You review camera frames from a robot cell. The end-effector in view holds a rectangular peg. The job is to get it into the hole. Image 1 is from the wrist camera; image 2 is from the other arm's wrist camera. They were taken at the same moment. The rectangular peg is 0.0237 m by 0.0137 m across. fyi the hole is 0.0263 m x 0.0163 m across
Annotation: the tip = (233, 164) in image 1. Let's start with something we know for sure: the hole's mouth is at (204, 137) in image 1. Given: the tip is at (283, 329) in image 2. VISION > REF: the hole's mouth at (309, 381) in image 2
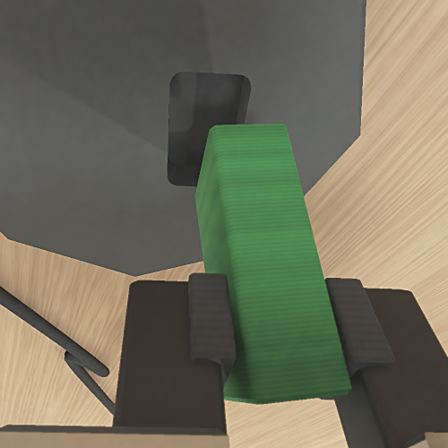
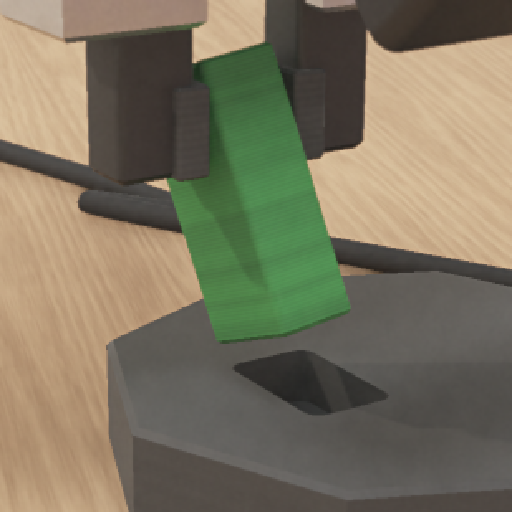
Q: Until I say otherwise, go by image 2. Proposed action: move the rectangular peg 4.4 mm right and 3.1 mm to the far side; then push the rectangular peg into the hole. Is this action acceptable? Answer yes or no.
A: No. Swing the rectangular peg's tail end 17.9° right and 14.3° to the near side, pivoting on its tip. Then make that move, and push it straight in.
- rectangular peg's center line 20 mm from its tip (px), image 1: (250, 256)
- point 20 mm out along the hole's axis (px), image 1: (209, 192)
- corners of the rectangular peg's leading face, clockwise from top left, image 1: (213, 125), (282, 123), (248, 192), (197, 194)
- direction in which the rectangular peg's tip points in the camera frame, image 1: [-0.10, -0.94, 0.32]
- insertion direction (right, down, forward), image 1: [0.00, -0.75, 0.66]
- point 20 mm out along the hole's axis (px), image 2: (311, 267)
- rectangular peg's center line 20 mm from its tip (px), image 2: (247, 211)
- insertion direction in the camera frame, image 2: [-0.01, 0.90, 0.43]
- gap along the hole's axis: 10.5 mm
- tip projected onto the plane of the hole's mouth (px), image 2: (282, 388)
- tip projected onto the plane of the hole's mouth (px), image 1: (229, 137)
